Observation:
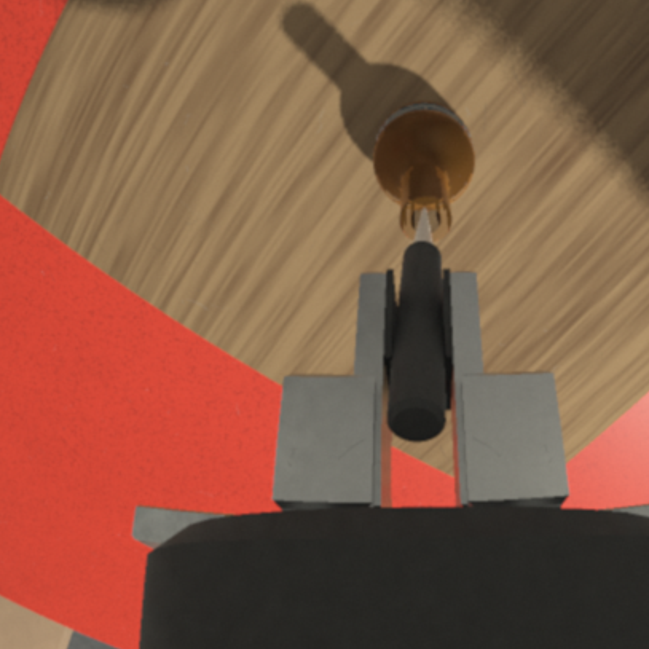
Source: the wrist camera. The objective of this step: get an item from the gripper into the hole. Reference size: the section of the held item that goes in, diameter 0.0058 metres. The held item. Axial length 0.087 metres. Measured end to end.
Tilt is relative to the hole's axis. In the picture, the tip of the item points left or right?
right

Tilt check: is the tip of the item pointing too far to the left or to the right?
right

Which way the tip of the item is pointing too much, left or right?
It points too much to the right.

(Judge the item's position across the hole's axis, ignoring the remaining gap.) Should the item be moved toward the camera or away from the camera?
away from the camera

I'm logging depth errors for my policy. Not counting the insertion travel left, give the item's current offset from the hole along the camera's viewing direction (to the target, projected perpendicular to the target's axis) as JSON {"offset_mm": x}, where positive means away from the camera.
{"offset_mm": -5.8}
